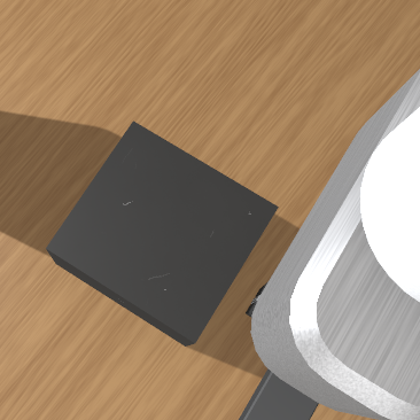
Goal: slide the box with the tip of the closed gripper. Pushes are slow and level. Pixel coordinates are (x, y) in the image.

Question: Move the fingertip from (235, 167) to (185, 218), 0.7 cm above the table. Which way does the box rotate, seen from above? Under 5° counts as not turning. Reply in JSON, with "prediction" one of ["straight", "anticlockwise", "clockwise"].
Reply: {"prediction": "straight"}
